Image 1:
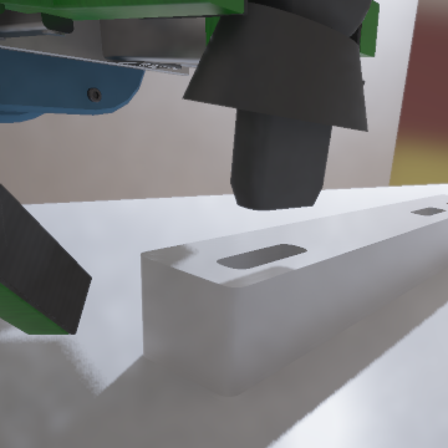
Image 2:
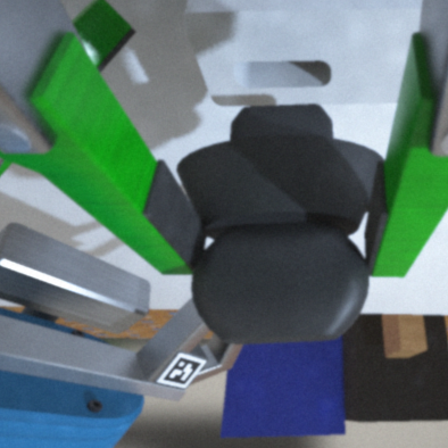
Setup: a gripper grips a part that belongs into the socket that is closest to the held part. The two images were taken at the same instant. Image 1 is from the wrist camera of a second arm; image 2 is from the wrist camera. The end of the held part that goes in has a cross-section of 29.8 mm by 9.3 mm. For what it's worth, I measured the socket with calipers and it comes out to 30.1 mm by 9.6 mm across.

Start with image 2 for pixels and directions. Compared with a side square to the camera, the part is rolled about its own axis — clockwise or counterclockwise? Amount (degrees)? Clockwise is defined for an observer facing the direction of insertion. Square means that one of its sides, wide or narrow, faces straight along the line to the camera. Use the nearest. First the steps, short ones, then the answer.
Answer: Across its tip, its midline runs from [241, 116] to [323, 112]
Square to the camera, that would run from [240, 112] to [323, 116]
So it's rolled about 7° counterclockwise
Answer: counterclockwise, 7 deg
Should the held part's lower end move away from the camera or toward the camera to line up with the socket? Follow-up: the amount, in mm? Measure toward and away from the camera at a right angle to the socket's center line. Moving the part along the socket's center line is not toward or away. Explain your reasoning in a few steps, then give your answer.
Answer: Image 2: tip at [282, 114], socket at [282, 74]
Image 1: tip at [277, 204], socket at [265, 255]
Let g be the gap along the axis, d the offset away from image 2's camera, and s the offset to the right in image 2
s ≈ 0.5 mm
In image 2 it looks 10.8 mm out along the axis: 0.64 g + 0.77 d = 10.8
In image 1 it looks 12.7 mm out along the axis: 0.96 g - 0.2 d + 0.19 s = 12.7
Solving: g = 13.7 mm, d = 2.7 mm
Answer: toward, 2.7 mm
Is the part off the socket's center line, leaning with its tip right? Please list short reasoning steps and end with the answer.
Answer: Tip at [282, 114]
50 mm back along its center line: [281, 272]
If it were straight, that would be at [274, 269]
The difference has a component of 7.3 px right
At about 4.12 px/mm, that's 7.3 / 4.12 = 1.8 mm
Its tail end leans asin(1.8 / 50) = 2° that way, so its tip points left
Answer: no
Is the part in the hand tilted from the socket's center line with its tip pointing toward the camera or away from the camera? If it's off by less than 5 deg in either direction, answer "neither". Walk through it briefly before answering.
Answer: If it were straight, the part would be seen about 45° from end-on
It's seen about 47° from end-on
Its tail end leans 47 - 45 = 2° away from the camera, so its tip points toward the camera
Answer: neither
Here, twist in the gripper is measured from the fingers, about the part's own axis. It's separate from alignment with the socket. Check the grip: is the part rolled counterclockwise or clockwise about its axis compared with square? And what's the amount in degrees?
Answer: 0 deg
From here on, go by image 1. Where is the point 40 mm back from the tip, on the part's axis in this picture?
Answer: [300, 23]
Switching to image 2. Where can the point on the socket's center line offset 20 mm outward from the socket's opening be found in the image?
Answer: [280, 124]
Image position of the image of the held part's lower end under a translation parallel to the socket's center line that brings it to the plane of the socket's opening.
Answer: [284, 82]
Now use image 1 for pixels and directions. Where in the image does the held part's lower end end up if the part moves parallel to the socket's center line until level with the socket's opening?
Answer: [273, 257]
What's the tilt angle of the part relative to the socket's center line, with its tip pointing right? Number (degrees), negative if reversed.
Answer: -3
